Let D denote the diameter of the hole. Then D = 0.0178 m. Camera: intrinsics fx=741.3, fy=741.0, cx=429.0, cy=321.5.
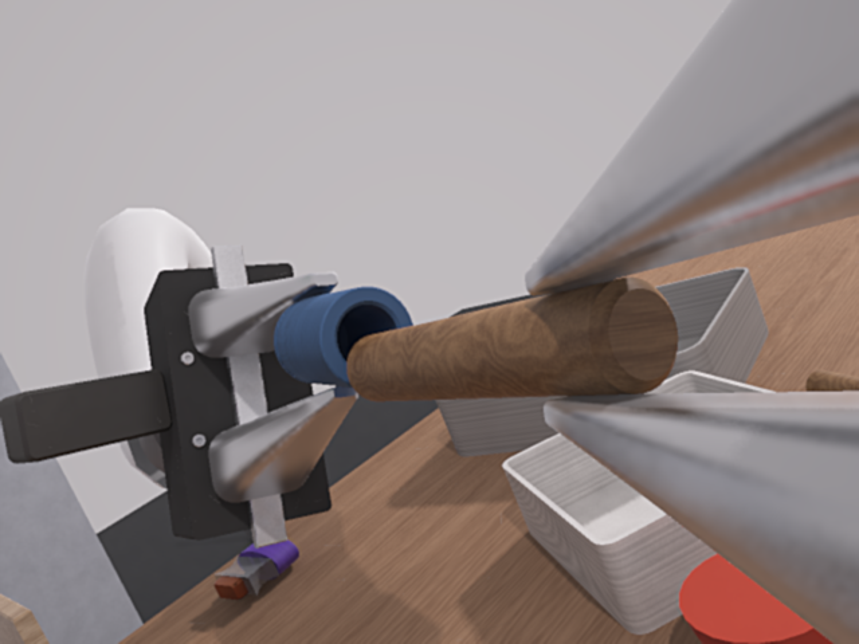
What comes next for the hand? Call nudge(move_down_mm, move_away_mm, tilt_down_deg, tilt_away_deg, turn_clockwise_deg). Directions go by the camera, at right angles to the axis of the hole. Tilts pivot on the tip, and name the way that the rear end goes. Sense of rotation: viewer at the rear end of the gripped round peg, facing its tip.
nudge(-8.2, -1.3, 4, 0, 0)
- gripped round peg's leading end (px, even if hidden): (375, 368)
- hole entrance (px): (369, 337)
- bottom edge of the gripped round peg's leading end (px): (375, 394)
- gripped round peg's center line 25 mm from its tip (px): (417, 362)
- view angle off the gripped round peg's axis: 24 degrees

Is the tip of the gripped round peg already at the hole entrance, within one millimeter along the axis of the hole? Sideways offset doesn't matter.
yes
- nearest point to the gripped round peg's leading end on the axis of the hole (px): (370, 337)
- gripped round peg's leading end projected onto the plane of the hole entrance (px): (374, 368)
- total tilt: 4 degrees
